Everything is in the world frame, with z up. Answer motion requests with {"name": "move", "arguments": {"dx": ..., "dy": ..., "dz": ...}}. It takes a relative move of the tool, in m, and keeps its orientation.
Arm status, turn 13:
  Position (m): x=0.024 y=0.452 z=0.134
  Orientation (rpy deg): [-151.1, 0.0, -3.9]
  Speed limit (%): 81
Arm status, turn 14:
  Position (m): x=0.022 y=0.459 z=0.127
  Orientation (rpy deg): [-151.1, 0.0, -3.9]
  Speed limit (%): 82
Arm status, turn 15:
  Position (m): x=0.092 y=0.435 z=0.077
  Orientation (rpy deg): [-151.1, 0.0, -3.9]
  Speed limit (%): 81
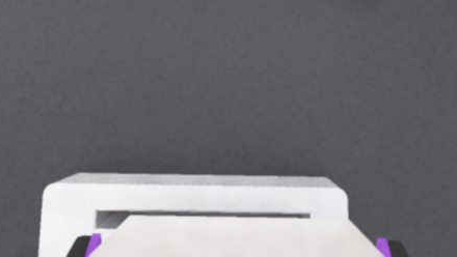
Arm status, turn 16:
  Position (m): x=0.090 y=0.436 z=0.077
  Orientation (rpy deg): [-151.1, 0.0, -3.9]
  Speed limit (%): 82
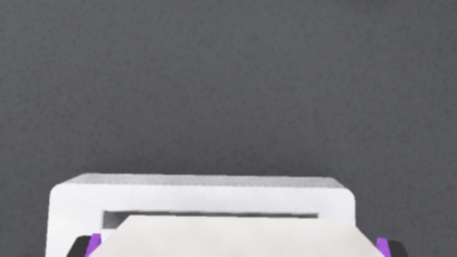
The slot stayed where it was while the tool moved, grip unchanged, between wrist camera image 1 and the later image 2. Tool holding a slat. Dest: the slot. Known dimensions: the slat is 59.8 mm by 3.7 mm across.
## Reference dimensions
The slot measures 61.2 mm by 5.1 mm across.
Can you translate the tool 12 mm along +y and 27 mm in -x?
{"name": "move", "arguments": {"dx": -0.027, "dy": 0.012, "dz": 0.000}}
